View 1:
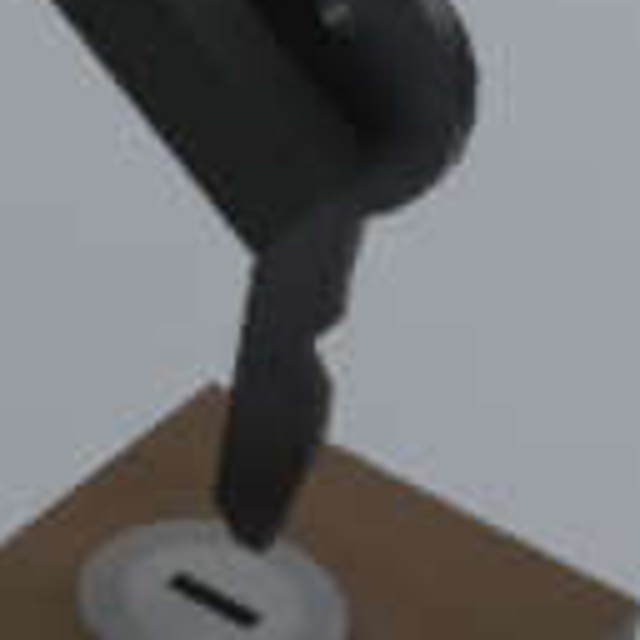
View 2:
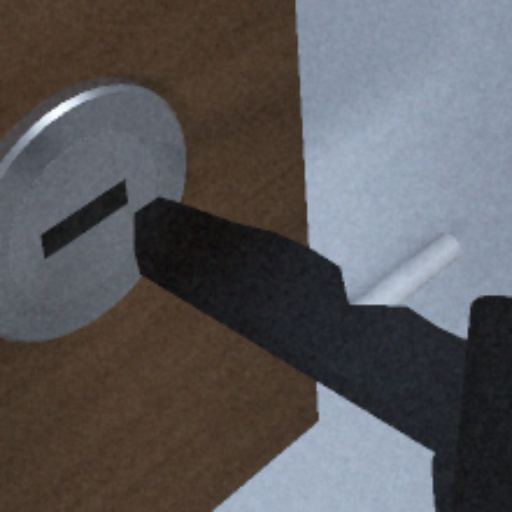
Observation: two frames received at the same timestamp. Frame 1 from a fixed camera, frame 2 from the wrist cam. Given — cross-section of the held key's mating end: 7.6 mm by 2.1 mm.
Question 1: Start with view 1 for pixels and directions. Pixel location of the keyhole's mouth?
[213, 601]

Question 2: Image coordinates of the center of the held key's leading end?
[255, 543]

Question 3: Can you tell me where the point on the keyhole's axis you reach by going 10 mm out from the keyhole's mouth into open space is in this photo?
[231, 499]

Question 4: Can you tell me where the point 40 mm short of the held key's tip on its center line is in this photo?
[339, 81]

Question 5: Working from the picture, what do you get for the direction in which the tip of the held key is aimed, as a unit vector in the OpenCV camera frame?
[-0.07, 0.84, 0.55]

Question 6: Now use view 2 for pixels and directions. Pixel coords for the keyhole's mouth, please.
[84, 218]

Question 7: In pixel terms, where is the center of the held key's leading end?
[149, 216]

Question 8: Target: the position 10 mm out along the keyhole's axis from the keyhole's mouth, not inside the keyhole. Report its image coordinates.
[187, 281]

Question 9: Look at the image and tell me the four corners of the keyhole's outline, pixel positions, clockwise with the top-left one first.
[39, 234], [124, 178], [128, 202], [44, 259]

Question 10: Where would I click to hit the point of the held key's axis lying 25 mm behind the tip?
[414, 371]

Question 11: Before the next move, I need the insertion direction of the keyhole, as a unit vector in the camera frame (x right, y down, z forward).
[-0.82, -0.46, 0.35]

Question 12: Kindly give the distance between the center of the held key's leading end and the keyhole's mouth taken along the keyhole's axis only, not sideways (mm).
5.2 mm

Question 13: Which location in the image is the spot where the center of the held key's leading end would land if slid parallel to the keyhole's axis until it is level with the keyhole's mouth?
[96, 184]

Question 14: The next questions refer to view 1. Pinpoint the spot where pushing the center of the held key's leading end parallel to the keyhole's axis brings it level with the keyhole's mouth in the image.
[246, 595]

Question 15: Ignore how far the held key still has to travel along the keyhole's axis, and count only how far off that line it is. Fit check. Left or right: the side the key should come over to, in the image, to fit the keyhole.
Left

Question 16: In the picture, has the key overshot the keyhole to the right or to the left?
It has overshot to the right.

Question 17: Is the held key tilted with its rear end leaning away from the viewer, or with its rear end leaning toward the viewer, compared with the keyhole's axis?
Away

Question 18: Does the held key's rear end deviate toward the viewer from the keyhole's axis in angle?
No

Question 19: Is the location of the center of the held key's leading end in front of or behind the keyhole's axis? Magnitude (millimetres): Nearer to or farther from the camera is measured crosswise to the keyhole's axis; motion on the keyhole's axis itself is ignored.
Behind, 1.3 mm

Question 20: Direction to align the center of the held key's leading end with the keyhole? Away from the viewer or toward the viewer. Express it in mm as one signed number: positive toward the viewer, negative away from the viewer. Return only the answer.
1.3

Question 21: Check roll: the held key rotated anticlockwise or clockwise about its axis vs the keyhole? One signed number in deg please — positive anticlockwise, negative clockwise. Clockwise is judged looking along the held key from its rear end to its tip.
1

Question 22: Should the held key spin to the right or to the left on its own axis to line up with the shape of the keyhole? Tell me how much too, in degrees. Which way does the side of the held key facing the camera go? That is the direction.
Left, 1°
